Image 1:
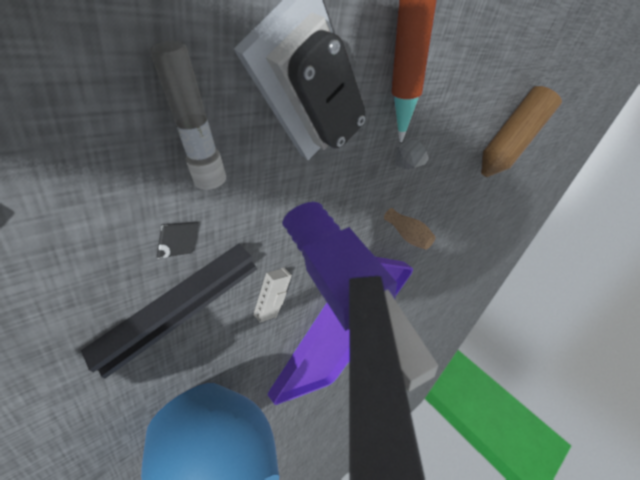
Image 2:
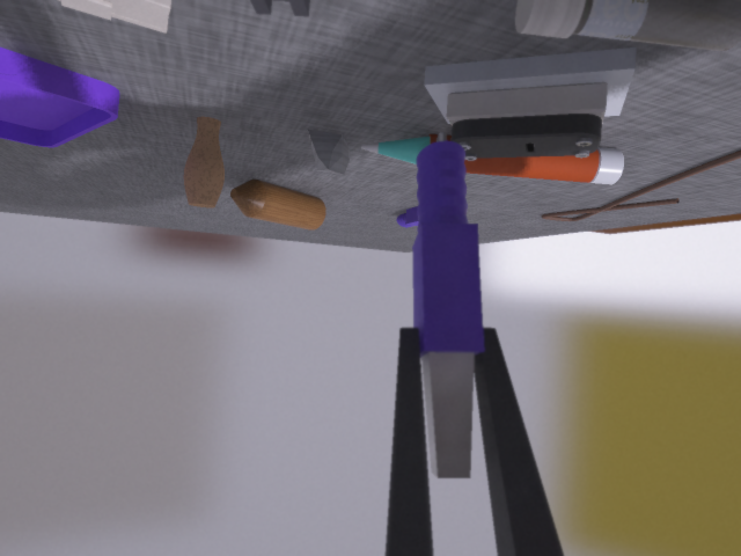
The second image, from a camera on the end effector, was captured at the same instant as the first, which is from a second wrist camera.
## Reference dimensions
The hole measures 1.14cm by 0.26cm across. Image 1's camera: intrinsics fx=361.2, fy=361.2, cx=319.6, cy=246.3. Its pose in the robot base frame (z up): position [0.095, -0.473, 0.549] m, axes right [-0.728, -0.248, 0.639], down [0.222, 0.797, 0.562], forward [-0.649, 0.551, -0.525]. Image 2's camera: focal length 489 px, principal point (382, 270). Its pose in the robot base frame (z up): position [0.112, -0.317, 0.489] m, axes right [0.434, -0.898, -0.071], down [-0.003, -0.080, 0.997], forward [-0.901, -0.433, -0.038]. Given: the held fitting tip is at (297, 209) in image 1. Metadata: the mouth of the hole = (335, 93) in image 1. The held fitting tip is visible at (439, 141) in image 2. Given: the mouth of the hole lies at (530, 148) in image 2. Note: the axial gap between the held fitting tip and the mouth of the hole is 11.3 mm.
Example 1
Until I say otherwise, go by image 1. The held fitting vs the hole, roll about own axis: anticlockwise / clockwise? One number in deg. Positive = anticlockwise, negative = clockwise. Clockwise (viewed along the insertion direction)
-22.3
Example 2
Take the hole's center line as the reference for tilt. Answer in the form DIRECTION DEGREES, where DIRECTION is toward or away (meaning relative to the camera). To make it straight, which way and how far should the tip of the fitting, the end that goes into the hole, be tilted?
toward 10.8
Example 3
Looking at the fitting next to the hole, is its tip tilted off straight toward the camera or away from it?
Its tip is tilted off away from the camera.
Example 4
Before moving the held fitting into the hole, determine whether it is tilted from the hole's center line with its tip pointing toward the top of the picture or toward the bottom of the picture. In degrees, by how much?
Up, 7.5°
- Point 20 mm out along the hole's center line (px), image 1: (368, 110)
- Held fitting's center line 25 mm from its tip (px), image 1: (322, 242)
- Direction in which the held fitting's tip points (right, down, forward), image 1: [-0.45, -0.62, 0.64]
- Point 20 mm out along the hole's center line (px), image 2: (527, 201)
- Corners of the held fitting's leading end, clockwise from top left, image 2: (439, 132), (446, 132), (440, 150), (433, 150)
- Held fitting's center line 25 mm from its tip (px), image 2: (442, 220)
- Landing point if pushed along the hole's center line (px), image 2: (442, 104)
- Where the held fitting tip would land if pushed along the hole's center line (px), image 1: (283, 197)
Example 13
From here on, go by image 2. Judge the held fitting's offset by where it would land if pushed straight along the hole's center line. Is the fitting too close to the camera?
Yes.
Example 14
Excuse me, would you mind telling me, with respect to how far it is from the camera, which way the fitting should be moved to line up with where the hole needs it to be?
Farther from the camera
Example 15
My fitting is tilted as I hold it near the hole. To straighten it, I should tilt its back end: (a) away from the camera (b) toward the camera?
a
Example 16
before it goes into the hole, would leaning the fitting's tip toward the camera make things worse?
no
